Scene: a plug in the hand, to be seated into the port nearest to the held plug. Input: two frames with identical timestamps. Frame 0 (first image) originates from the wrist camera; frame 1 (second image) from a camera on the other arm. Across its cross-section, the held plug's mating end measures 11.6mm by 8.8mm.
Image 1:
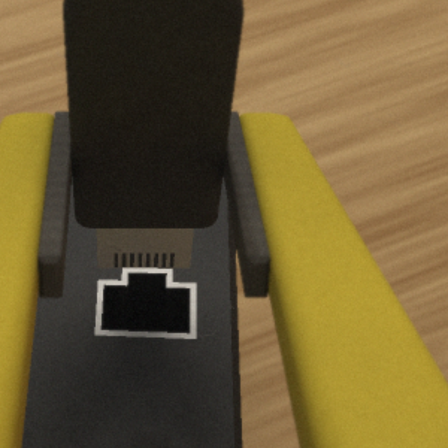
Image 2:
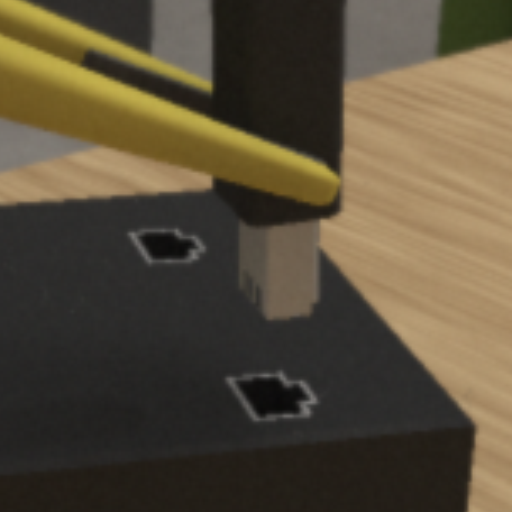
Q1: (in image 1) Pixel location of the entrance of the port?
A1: (146, 308)

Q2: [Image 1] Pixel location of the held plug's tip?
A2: (143, 246)

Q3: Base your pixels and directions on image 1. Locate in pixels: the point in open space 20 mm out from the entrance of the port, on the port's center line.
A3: (149, 225)

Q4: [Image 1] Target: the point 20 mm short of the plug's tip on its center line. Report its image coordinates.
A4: (146, 155)

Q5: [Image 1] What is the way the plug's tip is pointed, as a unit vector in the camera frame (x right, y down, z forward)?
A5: [0.00, 0.63, 0.78]

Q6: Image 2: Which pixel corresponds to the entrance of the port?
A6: (268, 396)

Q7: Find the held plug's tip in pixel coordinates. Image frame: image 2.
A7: (275, 301)

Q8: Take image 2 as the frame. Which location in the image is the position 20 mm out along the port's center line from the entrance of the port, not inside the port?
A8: (275, 268)

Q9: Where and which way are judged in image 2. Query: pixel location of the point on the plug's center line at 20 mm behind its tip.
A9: (276, 169)

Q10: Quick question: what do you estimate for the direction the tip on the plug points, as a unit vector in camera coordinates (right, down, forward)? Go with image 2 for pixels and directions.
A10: [0.02, 0.90, 0.43]

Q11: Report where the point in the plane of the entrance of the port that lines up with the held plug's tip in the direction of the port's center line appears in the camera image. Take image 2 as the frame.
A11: (269, 394)

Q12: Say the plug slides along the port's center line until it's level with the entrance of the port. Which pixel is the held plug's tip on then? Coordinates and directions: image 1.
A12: (141, 305)

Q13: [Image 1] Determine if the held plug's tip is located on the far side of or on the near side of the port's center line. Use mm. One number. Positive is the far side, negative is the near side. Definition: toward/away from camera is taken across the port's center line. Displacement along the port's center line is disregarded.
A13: 0.4

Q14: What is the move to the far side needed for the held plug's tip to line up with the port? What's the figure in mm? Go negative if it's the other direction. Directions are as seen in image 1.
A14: -0.4

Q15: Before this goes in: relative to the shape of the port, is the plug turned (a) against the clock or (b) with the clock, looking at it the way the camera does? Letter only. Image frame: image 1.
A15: a

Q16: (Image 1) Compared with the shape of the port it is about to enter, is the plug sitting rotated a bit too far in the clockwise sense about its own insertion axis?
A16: No

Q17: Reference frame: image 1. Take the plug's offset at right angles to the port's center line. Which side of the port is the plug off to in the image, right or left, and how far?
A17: Left, 0.7 mm

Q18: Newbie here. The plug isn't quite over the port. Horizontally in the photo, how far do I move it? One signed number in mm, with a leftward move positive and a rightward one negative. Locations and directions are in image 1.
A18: -0.7 mm

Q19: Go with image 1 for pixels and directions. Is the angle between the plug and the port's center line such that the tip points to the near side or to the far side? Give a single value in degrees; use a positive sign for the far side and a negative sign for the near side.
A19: 3

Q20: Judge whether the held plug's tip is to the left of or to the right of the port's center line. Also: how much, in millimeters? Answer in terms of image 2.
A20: 0.2 mm right
